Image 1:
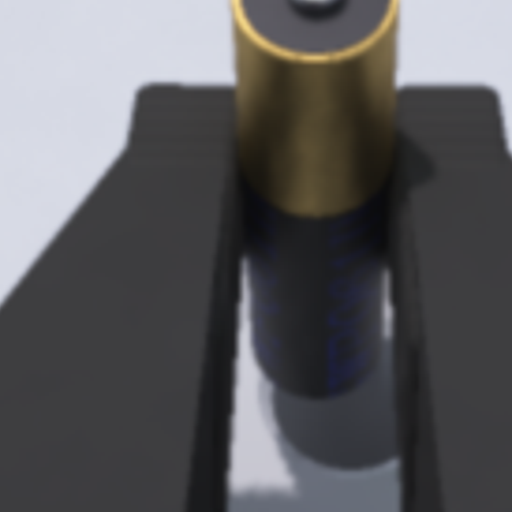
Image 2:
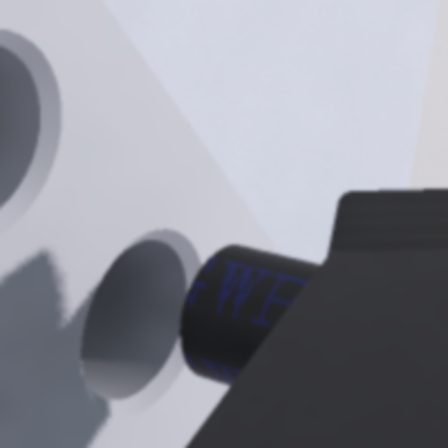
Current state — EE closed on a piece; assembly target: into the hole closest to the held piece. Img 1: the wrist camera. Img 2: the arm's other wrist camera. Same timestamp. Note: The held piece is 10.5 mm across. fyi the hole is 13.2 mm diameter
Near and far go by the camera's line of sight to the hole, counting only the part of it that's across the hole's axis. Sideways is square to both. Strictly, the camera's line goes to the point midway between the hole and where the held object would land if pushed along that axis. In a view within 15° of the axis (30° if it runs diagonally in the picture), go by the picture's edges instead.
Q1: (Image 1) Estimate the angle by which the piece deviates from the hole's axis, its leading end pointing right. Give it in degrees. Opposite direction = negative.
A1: 0
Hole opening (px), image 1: (351, 392)
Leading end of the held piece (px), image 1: (317, 342)
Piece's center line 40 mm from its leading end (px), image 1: (315, 32)
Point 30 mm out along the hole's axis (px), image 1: (358, 185)
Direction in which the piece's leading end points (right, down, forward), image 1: [0.02, 0.55, 0.83]
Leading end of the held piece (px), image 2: (219, 309)
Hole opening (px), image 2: (146, 321)
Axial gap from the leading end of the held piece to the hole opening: 7.6 mm
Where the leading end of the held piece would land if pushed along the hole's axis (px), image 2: (145, 289)
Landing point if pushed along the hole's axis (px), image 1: (316, 389)

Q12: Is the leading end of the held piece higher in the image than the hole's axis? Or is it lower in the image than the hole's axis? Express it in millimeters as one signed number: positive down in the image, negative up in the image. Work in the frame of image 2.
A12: -2.4

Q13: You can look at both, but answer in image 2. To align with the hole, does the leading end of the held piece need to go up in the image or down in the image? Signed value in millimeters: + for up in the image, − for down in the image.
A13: -2.4
